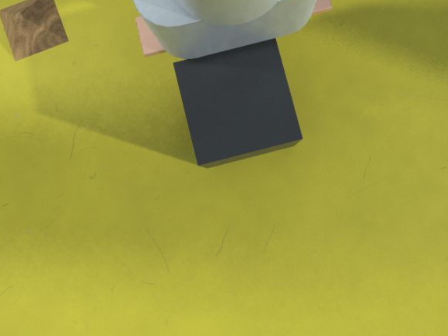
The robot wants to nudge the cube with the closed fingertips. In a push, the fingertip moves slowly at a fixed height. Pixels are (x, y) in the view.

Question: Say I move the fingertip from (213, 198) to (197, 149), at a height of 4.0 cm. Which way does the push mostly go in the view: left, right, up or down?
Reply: up

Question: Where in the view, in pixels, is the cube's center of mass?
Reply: (238, 108)

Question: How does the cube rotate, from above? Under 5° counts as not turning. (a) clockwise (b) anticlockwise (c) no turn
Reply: a
